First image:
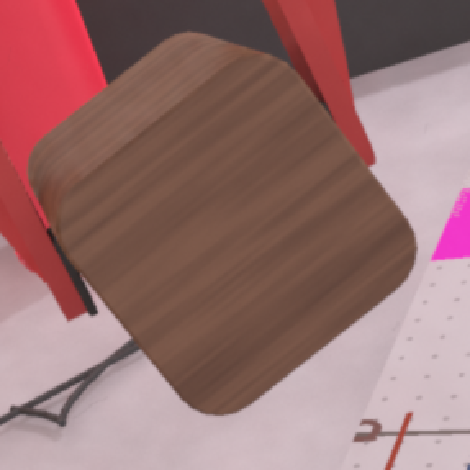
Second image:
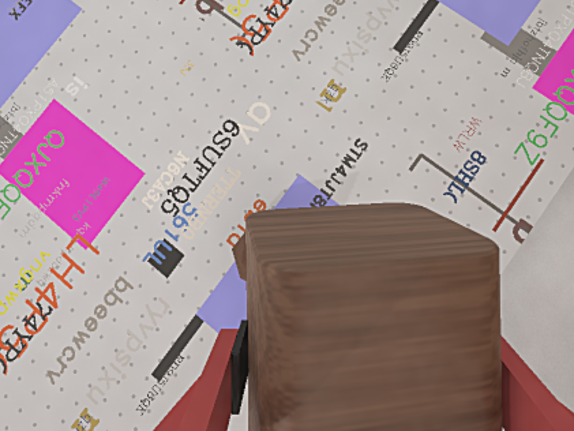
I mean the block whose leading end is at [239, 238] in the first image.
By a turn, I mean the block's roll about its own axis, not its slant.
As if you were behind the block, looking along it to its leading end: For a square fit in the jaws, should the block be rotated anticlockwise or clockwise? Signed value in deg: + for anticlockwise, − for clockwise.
11

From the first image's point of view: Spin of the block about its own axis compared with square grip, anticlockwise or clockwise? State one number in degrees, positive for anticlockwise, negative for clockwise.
11

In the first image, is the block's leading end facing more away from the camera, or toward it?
toward
